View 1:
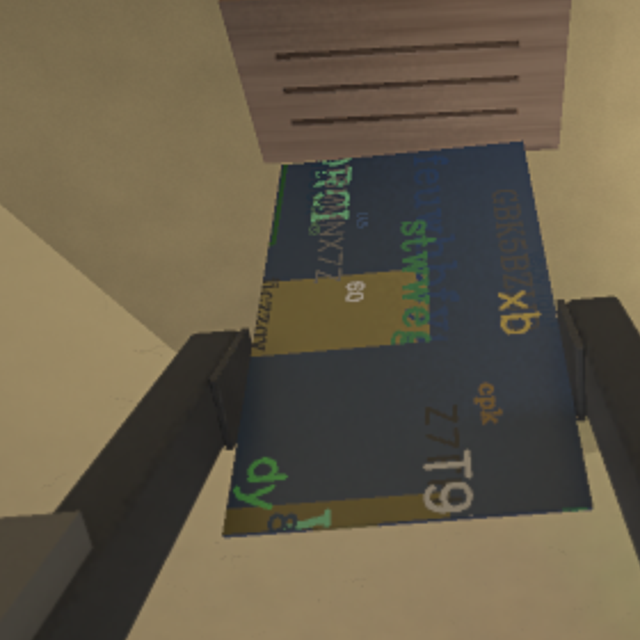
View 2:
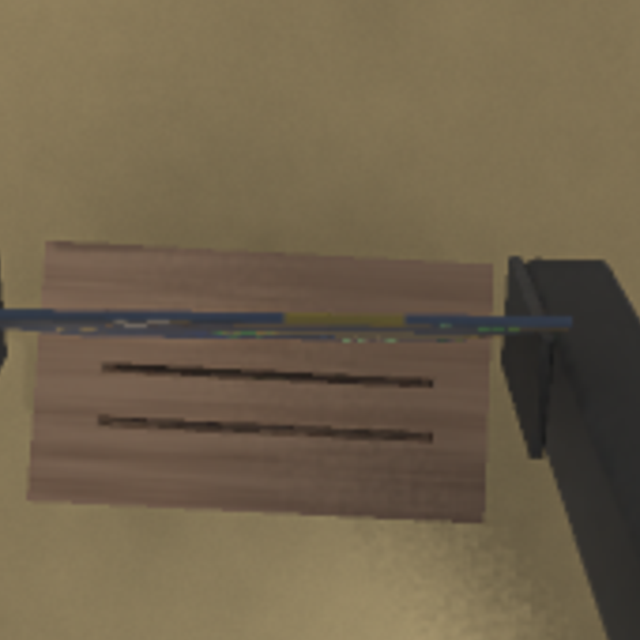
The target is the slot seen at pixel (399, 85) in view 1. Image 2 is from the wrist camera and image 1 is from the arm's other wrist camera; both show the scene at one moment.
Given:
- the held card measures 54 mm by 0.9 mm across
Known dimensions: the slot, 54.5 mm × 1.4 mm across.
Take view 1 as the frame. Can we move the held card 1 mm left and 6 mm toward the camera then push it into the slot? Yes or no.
No. Twist the held card 2° clockwise, as seen from its rear end. Then make that move, and push it straight in.
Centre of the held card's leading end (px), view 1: [401, 154]
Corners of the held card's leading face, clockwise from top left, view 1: [287, 163], [516, 141], [516, 144], [288, 167]
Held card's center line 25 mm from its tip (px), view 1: [402, 232]
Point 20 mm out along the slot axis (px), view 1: [397, 137]
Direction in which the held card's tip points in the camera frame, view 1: [-0.04, -0.75, 0.66]
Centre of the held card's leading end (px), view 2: [268, 336]
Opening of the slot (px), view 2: [268, 375]
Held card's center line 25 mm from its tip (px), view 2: [262, 333]
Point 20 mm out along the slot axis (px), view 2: [268, 380]
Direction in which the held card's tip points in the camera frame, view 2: [0.01, 0.11, 0.99]
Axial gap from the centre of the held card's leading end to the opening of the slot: 17 mm
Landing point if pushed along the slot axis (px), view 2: [268, 336]
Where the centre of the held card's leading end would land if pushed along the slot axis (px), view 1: [403, 109]
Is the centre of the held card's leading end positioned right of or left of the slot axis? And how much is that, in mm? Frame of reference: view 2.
0 mm
